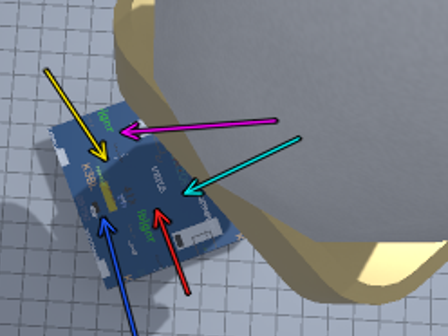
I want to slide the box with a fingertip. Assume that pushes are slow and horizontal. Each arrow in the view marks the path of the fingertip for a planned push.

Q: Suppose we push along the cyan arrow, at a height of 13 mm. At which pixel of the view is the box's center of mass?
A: (147, 185)

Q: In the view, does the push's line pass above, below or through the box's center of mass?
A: Below it

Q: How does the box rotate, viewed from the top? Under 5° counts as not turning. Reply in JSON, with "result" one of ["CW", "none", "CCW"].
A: {"result": "CW"}
